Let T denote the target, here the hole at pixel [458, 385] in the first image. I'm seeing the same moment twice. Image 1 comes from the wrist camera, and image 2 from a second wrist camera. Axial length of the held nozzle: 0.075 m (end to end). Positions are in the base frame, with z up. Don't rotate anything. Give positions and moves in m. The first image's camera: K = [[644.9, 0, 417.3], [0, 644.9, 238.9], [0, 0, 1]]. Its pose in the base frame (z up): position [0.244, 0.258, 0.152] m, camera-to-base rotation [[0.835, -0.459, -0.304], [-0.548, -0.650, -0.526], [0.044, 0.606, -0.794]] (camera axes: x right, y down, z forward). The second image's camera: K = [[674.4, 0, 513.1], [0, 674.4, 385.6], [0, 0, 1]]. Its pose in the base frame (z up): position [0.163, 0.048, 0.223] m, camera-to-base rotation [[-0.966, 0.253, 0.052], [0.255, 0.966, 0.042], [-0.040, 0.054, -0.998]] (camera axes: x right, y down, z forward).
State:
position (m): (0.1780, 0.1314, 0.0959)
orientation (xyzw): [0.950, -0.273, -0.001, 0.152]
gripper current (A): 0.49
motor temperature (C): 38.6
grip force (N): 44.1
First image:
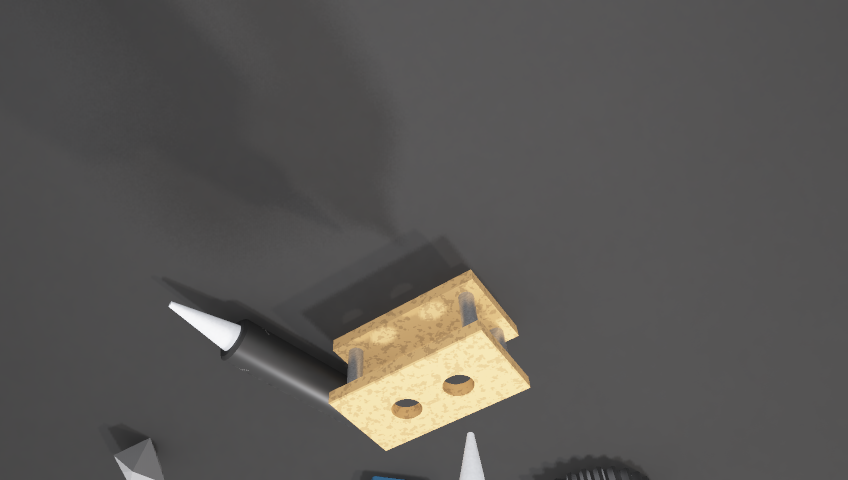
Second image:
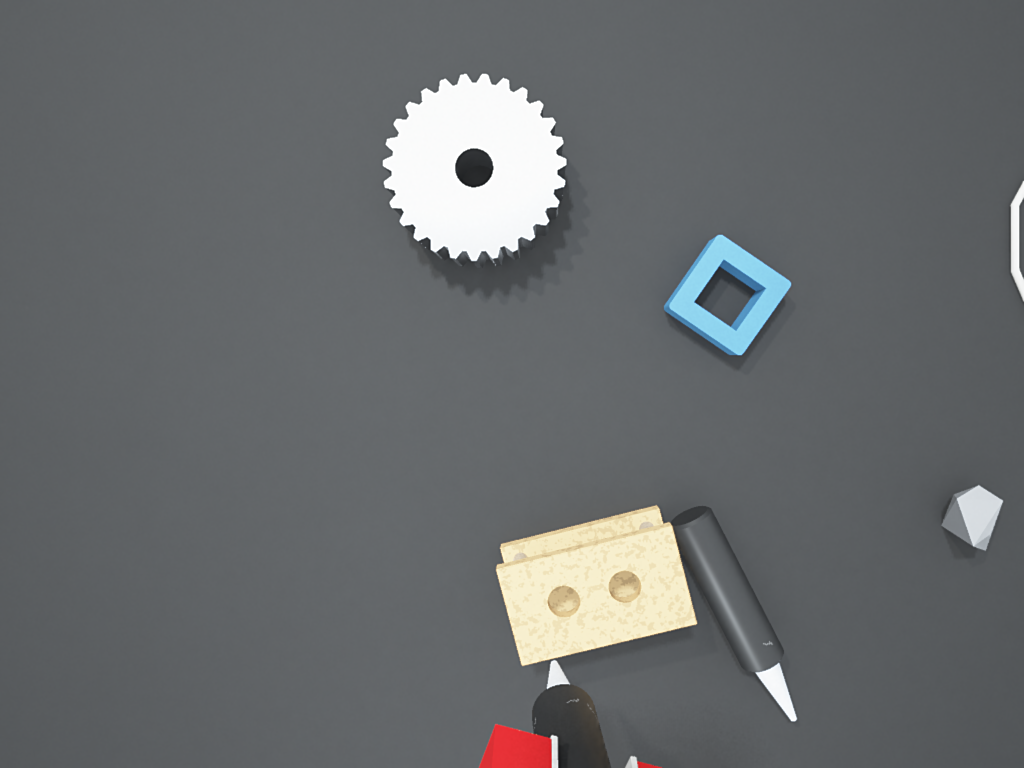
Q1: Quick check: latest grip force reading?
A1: 44.1 N
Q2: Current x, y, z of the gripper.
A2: (0.1780, 0.1314, 0.0959)
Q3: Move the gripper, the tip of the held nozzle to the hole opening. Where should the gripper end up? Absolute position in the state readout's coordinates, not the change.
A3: (0.1728, 0.1246, 0.0726)
